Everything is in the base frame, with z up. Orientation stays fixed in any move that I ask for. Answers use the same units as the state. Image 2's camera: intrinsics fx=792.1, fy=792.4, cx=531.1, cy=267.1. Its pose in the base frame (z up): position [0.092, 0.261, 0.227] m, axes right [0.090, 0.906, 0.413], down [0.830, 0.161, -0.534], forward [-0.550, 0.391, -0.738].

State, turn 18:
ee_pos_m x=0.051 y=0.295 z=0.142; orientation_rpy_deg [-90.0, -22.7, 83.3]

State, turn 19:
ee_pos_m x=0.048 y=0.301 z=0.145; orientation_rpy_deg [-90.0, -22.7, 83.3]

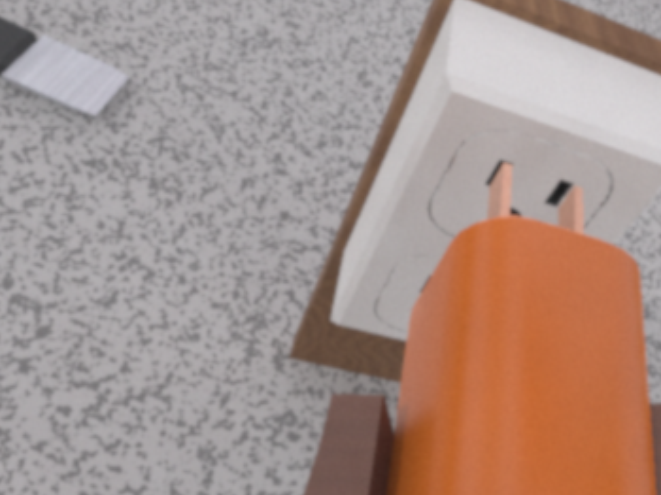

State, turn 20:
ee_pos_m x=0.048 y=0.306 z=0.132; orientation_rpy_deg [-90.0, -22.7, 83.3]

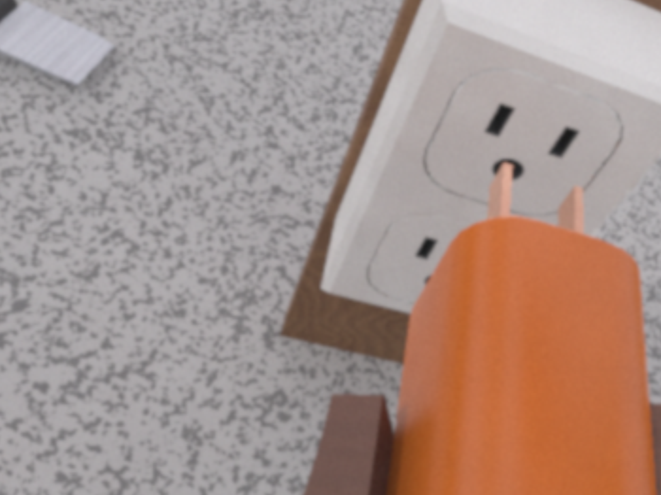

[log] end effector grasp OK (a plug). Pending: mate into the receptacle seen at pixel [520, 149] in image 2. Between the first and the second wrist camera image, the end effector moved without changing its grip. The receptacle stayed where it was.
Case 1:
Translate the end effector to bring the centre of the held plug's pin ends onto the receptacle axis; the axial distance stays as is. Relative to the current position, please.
x=0.000 y=0.000 z=-0.002

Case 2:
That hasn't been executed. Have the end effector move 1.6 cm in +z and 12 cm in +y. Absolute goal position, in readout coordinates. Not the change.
x=0.048 y=0.426 z=0.148

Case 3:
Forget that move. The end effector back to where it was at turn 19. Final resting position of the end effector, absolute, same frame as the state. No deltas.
x=0.048 y=0.301 z=0.145
